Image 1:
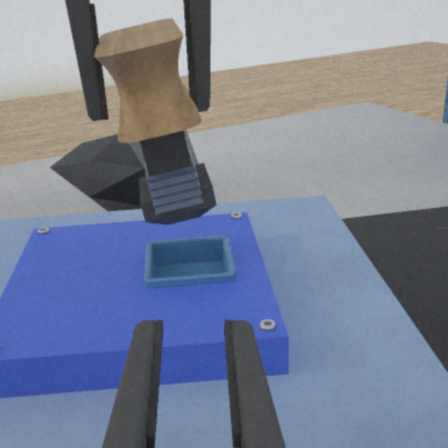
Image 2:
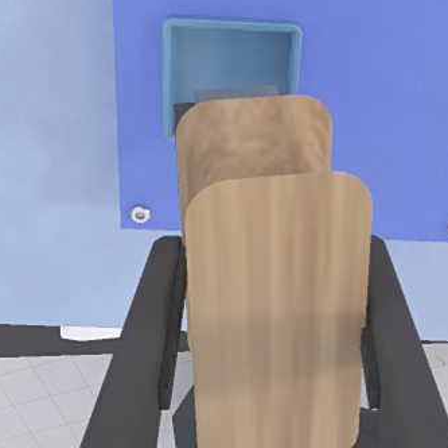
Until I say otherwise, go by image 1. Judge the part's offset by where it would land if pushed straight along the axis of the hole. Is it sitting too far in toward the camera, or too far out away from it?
Too far out away from it

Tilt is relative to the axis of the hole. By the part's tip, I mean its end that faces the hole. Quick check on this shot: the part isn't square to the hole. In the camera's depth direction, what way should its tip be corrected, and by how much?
Toward the camera, 2°

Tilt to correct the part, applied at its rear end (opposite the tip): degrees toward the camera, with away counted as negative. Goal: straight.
-2°

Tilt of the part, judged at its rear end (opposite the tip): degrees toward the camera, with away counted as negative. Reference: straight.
2°

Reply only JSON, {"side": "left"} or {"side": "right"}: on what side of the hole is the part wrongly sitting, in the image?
{"side": "left"}

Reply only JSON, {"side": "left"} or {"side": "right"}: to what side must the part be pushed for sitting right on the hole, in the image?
{"side": "right"}

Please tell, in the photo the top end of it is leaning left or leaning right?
left

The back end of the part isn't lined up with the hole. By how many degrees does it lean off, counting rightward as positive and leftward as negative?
-9°

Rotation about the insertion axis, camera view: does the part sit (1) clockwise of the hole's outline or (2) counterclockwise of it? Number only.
2
